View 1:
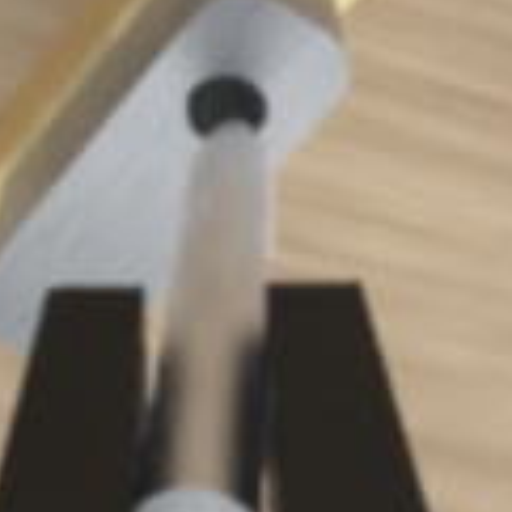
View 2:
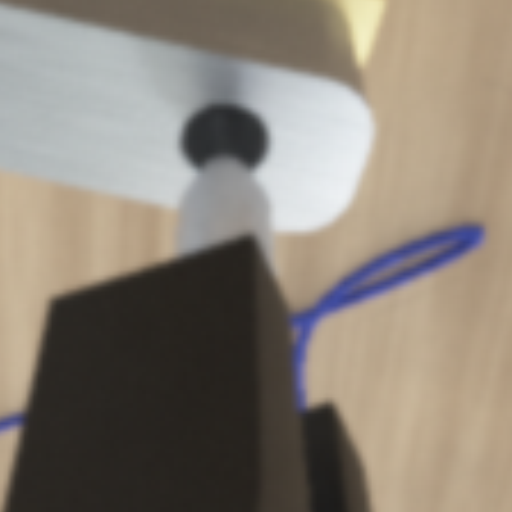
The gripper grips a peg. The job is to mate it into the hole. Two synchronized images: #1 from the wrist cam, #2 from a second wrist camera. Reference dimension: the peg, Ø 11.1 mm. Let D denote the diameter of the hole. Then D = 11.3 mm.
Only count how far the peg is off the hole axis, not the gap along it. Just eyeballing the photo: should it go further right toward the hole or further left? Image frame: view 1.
It should go further left.
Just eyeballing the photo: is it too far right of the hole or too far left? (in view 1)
It's too far right.
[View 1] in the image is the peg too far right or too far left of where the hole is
too far right
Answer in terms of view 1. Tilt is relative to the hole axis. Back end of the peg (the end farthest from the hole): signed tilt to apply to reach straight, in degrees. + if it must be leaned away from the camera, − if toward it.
1.7°
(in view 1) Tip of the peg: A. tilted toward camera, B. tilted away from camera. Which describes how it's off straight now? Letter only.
B
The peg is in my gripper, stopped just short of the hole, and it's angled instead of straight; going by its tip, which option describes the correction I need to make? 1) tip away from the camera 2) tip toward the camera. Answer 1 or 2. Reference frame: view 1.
2
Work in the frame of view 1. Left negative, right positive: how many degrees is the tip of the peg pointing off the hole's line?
3.9°
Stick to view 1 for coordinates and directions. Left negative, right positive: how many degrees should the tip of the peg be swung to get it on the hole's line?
-3.9°
